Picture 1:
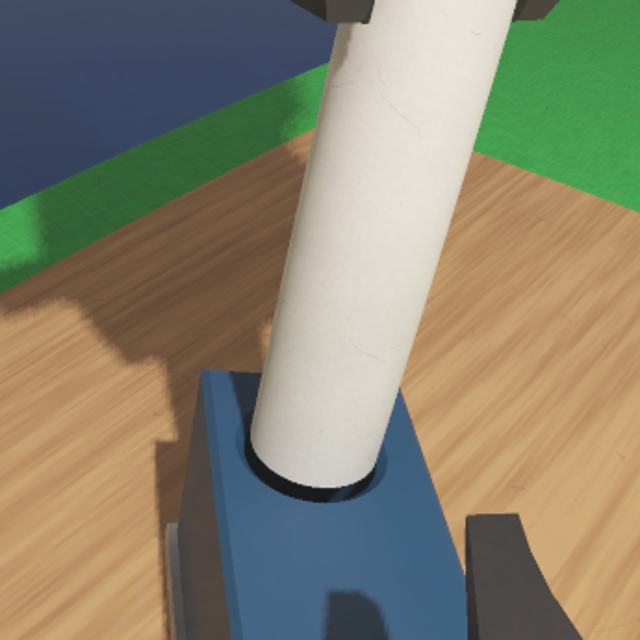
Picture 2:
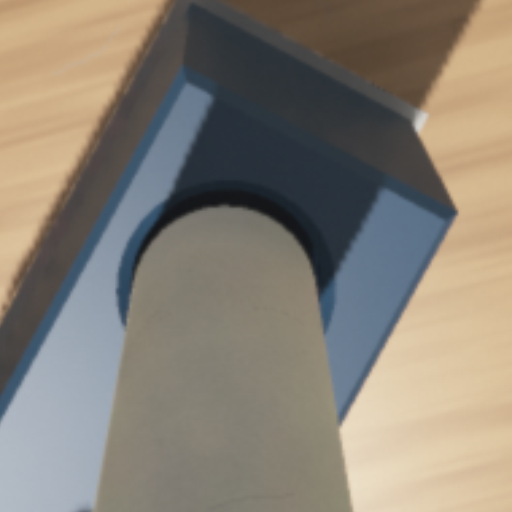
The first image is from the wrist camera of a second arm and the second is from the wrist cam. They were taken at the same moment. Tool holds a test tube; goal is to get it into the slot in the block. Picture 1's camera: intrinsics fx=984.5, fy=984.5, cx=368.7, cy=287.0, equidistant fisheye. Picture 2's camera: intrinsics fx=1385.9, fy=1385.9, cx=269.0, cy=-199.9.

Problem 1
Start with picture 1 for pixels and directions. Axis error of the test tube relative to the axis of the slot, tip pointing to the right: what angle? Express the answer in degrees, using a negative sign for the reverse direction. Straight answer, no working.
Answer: 0

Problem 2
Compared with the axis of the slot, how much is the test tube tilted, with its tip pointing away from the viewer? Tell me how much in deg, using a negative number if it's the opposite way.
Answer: 0

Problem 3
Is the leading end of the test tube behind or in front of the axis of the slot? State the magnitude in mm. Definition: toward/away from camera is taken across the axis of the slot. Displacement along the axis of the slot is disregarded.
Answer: 0.5 mm in front
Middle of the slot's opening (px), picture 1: (312, 447)
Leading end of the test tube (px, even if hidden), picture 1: (313, 445)
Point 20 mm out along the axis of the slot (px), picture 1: (331, 373)
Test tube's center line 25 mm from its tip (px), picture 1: (337, 350)
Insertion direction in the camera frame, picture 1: [-0.22, 0.83, 0.52]
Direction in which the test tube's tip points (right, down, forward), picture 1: [-0.22, 0.82, 0.52]
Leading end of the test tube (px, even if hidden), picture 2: (224, 294)
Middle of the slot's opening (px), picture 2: (226, 289)
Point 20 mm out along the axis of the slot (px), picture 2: (226, 346)
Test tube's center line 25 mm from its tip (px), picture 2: (224, 369)
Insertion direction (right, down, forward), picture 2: [-0.03, -0.03, 1.00]
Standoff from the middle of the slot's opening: 1.1 mm
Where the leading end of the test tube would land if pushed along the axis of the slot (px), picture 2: (224, 292)
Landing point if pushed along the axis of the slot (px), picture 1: (312, 449)
